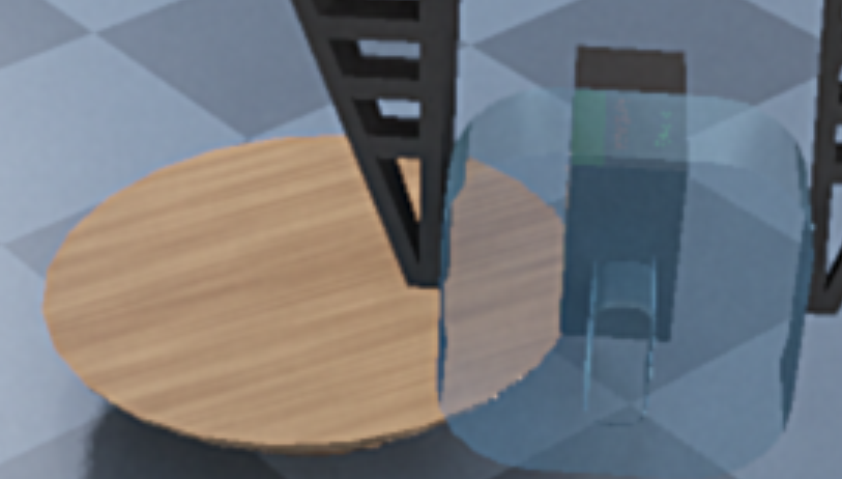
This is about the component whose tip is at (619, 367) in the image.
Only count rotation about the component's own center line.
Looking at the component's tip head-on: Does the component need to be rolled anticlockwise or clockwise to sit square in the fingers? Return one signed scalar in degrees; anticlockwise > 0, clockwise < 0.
+3
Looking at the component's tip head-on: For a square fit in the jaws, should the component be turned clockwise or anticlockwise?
Anticlockwise
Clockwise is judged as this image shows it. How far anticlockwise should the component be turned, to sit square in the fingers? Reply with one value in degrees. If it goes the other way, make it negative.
+3
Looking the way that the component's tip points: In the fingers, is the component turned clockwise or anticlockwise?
Anticlockwise
